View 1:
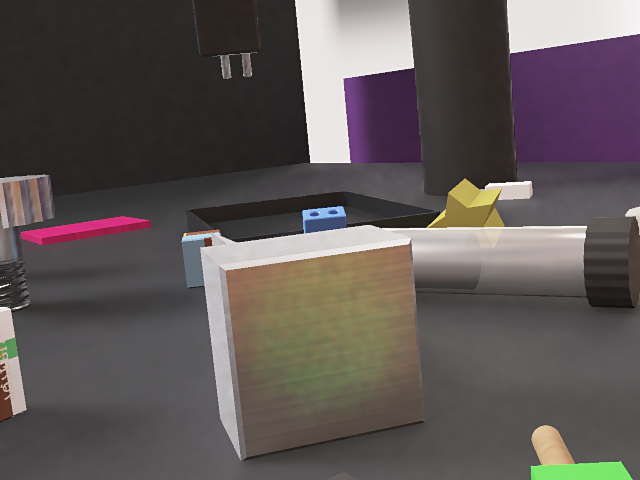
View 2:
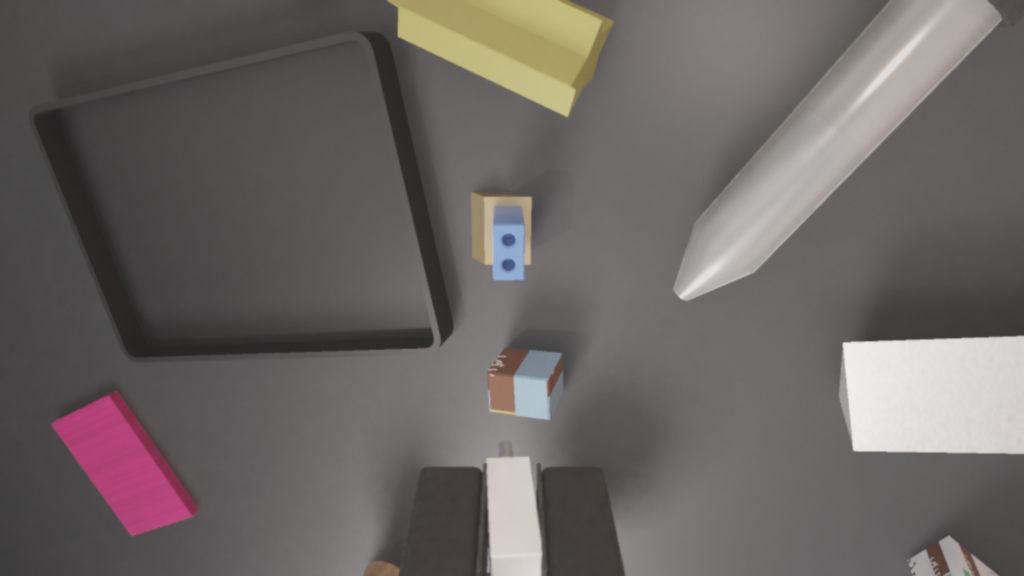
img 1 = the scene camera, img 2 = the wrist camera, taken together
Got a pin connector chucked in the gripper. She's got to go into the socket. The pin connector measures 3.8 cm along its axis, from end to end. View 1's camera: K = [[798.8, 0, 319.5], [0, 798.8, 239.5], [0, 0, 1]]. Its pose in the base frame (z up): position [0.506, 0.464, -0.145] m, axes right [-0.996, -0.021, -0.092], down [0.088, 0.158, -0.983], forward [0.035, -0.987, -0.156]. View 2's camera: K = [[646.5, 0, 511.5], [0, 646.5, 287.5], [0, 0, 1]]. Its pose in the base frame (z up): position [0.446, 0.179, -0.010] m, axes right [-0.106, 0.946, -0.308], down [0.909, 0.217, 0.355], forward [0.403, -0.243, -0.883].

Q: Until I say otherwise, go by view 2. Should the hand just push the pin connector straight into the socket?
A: Not yet. Tilt the pin connector's tail end 2° left, pivoting on its tip. Shift the pin connector 2.7 mm right and 29.8 mm closer to the camera. Then guide it straight in.
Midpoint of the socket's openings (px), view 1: [323, 212]
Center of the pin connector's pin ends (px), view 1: [237, 76]
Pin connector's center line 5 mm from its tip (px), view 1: [236, 64]
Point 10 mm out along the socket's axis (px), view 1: [322, 191]
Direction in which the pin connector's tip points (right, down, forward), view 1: [0.06, 0.86, 0.51]
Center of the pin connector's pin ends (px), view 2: [505, 460]
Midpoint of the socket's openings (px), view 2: [508, 253]
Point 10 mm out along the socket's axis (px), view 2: [509, 264]
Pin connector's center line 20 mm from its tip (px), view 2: [510, 521]
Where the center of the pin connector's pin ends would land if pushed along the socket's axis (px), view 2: [503, 341]
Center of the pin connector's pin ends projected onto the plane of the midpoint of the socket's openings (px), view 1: [253, 218]
